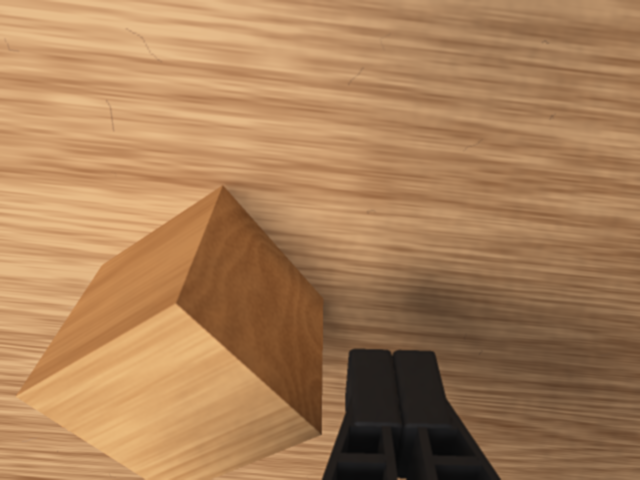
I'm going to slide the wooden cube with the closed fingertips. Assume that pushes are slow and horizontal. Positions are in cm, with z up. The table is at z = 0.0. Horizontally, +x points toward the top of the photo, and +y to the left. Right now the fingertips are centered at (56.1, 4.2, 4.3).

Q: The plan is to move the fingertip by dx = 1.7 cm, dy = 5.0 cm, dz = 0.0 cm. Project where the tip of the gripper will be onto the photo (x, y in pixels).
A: (162, 321)

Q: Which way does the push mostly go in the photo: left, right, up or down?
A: left

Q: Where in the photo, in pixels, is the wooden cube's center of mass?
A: (197, 338)

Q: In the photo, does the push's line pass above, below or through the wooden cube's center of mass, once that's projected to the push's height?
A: Above it

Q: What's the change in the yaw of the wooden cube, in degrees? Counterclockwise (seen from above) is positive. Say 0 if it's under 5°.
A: 25

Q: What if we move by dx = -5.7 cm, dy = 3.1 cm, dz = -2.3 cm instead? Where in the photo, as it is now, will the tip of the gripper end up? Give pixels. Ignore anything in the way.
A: (278, 434)

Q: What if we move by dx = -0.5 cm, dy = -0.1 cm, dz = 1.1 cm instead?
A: (394, 428)

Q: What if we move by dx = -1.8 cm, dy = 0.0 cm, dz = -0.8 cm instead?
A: (379, 397)

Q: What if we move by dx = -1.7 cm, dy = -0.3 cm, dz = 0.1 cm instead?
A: (395, 426)
